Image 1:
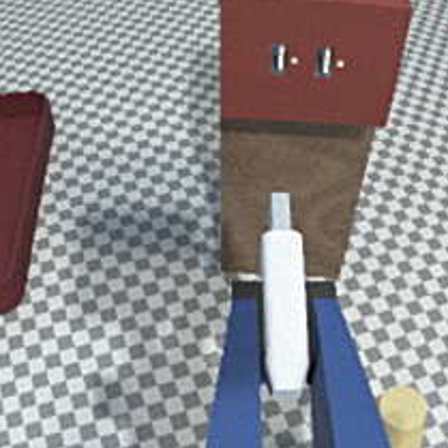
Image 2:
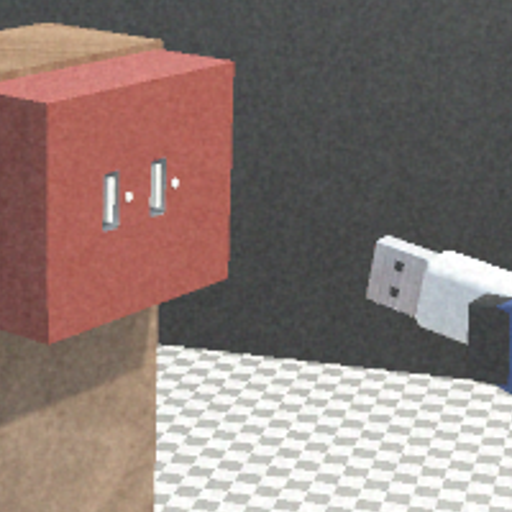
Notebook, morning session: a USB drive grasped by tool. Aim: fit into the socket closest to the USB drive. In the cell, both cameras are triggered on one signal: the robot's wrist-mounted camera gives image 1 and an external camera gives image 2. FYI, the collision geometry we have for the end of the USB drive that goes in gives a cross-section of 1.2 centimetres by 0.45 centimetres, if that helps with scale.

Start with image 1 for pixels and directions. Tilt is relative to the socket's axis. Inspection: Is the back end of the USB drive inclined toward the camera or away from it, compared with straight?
The back end is inclined 8° away from the camera.
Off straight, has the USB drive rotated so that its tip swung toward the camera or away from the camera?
Toward the camera
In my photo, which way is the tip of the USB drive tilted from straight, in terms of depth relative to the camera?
Toward the camera
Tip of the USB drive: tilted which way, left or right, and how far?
3° to the left
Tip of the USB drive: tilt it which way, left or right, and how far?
3° to the right
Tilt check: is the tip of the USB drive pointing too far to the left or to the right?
left
